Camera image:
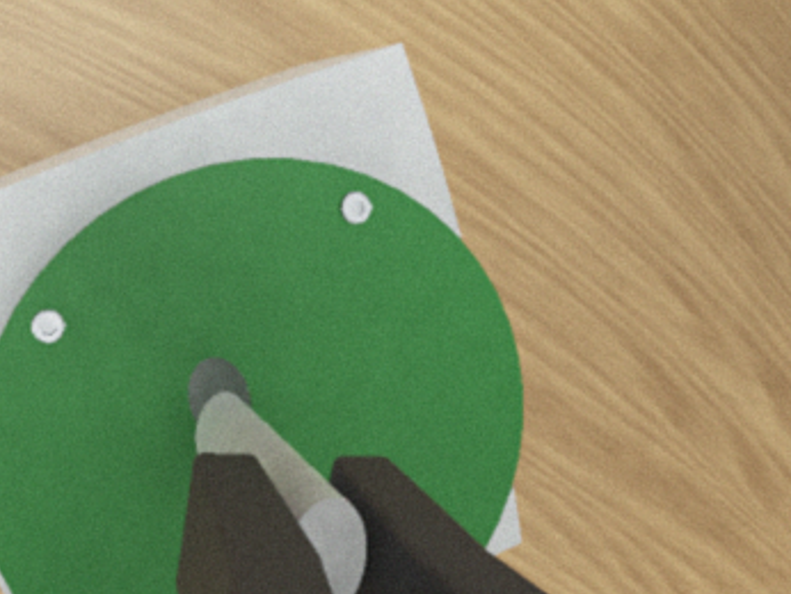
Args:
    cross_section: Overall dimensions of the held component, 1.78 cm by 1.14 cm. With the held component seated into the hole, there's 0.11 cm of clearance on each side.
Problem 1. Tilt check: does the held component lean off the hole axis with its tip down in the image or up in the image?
down
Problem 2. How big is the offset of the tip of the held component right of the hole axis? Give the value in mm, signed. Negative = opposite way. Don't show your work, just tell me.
-1
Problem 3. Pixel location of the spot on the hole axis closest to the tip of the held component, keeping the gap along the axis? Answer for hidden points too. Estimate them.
[228, 410]
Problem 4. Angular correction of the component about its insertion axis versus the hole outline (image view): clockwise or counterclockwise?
counterclockwise
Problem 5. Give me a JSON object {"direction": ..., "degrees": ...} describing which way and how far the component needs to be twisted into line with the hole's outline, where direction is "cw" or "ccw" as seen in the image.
{"direction": "ccw", "degrees": 24.5}
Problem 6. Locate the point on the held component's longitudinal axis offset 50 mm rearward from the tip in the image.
[279, 505]
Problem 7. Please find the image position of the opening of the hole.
[220, 400]
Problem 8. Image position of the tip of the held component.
[222, 433]
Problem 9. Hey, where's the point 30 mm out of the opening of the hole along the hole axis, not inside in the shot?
[256, 447]
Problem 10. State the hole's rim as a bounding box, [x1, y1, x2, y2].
[188, 357, 252, 442]
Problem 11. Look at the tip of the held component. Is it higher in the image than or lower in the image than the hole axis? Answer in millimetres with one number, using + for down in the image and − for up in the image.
5
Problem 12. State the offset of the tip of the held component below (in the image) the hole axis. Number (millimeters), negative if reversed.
5
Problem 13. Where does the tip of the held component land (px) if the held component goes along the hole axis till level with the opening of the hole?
[215, 422]
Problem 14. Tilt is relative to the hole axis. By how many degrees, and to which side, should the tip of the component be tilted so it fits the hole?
2.8° to the left
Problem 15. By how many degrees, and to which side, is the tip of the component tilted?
2.8° to the right
